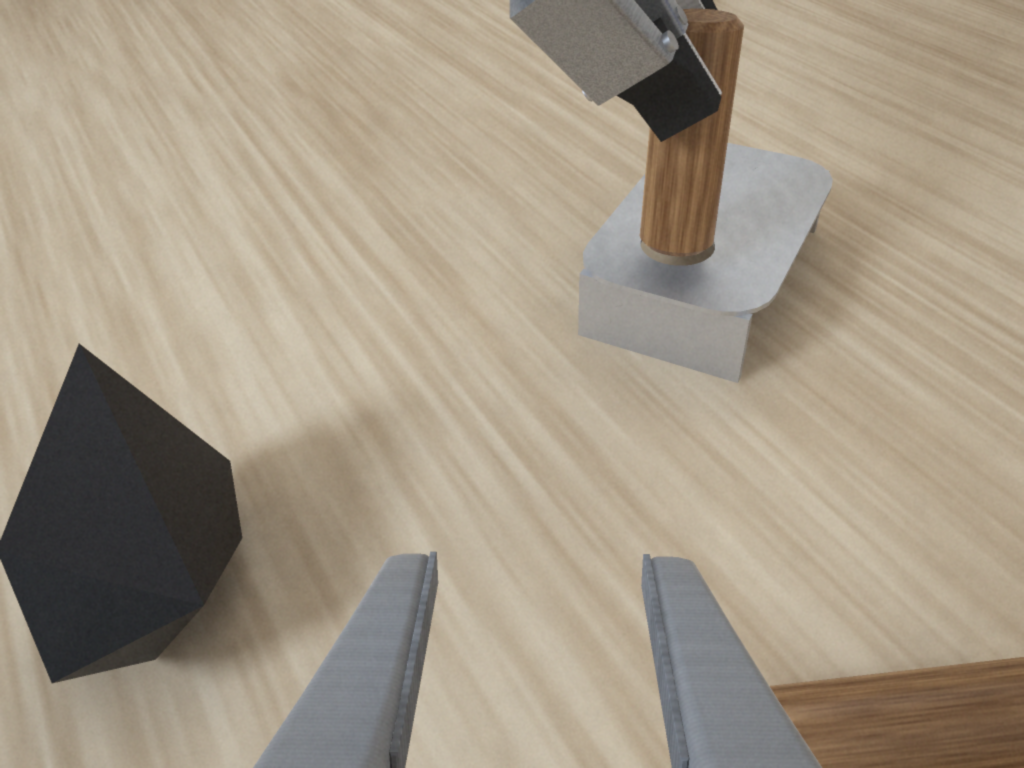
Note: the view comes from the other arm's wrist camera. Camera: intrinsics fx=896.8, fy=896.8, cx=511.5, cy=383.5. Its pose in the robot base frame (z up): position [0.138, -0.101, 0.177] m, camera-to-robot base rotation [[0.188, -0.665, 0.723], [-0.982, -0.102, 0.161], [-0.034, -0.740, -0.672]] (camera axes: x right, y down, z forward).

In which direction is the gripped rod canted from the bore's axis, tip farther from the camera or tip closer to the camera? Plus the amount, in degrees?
9 degrees closer
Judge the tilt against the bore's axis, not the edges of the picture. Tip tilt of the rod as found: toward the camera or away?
As found, the tip is tilted 9° toward the camera.
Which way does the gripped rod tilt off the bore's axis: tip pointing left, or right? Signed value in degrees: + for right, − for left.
-1
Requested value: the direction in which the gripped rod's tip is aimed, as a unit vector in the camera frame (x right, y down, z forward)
[-0.01, 0.84, 0.55]
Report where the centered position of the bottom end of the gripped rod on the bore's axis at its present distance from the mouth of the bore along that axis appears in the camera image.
(679, 226)
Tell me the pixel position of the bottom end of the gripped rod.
(675, 243)
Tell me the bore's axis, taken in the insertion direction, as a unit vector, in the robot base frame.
[0.00, 0.00, -1.00]
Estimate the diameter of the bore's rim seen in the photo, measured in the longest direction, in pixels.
75
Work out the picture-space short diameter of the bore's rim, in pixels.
41
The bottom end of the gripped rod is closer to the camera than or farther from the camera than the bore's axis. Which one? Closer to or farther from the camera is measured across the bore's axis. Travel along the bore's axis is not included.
closer
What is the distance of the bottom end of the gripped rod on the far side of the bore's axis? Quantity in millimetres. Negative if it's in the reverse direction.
-9.3
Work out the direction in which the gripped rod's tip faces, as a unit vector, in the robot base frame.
[-0.16, 0.01, -0.99]
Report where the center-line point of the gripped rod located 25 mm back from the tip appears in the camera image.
(685, 159)
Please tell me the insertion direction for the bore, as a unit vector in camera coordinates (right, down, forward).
[0.03, 0.74, 0.67]
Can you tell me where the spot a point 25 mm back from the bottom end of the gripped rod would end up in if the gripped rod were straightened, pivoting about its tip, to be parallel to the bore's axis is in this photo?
(684, 165)
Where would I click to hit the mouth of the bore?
(677, 244)
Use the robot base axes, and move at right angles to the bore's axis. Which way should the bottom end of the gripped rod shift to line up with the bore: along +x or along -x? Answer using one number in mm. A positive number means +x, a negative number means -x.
9.3
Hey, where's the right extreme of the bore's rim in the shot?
(715, 247)
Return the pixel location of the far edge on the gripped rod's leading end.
(677, 232)
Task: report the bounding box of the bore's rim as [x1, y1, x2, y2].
[640, 224, 715, 265]
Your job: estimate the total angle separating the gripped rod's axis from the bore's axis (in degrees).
9
